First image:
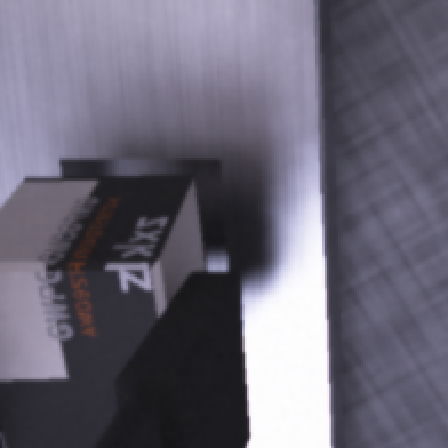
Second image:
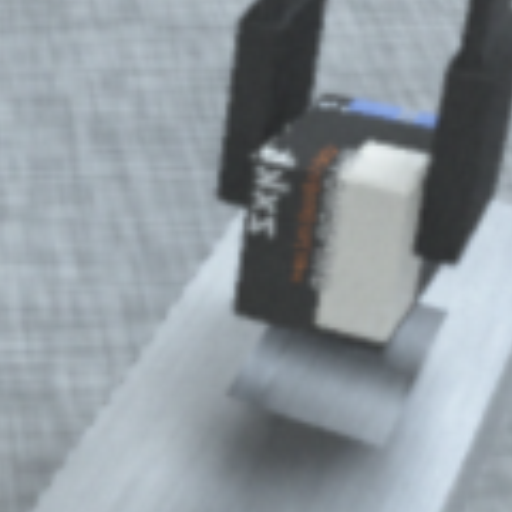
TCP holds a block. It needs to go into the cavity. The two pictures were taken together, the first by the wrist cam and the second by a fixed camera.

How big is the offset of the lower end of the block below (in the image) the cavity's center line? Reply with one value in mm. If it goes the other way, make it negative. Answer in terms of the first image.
-2.5
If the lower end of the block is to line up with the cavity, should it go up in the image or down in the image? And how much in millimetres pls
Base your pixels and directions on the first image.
down, 2.5 mm
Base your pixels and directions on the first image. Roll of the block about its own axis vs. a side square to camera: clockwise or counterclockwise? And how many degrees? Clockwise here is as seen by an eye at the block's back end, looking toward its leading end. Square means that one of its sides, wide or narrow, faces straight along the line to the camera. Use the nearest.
counterclockwise, 28°
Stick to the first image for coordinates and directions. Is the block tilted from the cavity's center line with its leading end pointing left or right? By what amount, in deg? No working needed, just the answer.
left, 3°
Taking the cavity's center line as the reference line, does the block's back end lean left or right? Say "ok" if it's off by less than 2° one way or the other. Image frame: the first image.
right
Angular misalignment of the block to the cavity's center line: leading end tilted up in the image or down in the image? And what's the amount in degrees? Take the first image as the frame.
up, 12°
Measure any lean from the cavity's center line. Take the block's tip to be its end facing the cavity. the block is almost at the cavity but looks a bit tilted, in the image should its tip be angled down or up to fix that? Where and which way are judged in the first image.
its tip should be angled down.
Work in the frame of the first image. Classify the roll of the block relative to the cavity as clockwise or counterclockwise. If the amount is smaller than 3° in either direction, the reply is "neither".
neither
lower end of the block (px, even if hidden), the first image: (131, 286)
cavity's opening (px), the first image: (150, 276)
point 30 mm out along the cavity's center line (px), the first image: (89, 339)
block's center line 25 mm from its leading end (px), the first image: (88, 380)
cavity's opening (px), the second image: (340, 352)
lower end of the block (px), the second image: (339, 294)
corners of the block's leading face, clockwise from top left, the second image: (305, 243), (433, 273), (378, 353), (238, 316)
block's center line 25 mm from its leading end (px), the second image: (360, 154)
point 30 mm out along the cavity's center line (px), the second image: (363, 206)
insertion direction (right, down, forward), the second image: [0.02, 0.85, 0.52]
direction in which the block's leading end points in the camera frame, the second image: [-0.05, 0.94, 0.34]
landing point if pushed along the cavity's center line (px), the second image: (329, 358)
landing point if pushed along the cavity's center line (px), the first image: (155, 262)
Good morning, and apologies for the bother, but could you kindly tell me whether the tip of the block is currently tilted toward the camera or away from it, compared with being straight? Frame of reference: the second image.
Toward
